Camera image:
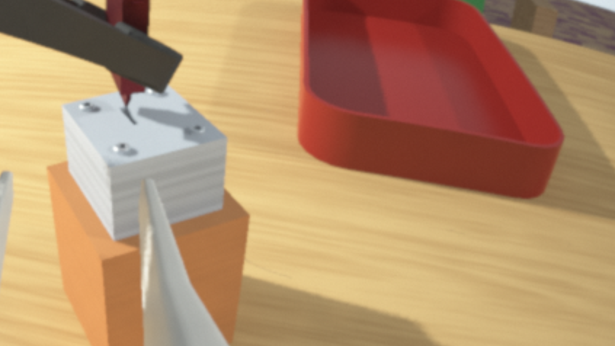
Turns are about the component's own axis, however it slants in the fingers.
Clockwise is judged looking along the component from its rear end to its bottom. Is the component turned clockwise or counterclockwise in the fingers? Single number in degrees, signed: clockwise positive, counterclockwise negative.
+12.3

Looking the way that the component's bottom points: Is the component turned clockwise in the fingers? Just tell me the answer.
yes
